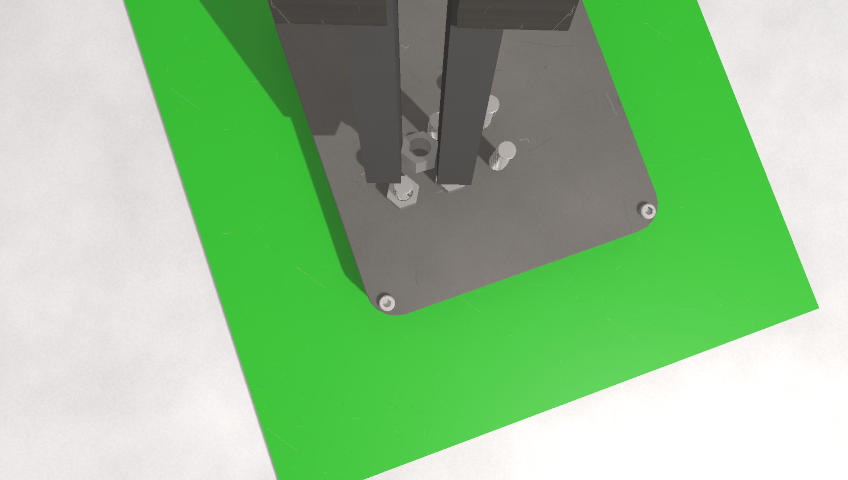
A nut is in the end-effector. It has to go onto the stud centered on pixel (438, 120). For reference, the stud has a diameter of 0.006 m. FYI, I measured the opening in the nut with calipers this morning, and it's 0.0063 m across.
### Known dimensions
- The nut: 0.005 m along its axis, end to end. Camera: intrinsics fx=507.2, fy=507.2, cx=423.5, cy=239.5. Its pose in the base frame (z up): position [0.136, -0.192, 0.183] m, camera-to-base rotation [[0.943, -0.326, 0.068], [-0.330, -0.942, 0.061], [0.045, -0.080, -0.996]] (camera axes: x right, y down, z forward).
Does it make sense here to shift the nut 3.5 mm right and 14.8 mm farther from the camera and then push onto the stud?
Not yet. Swing the nut's back end 4.1° right and 19.8° closer to the camera, pivoting on its bottom. Then make that move, and guide it straight on.
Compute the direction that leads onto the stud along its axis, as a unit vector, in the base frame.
[0.00, 0.00, -1.00]
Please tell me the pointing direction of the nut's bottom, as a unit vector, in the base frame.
[-0.11, -0.33, -0.94]
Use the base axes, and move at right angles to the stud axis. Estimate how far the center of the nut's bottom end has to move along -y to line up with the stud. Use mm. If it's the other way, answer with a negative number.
-11.0
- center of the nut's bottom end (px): (419, 157)
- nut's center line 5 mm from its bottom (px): (419, 147)
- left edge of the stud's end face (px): (429, 118)
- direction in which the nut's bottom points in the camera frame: [-0.04, 0.42, 0.91]
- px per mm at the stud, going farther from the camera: 3.2
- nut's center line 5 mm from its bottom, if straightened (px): (419, 153)
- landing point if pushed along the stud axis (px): (418, 164)
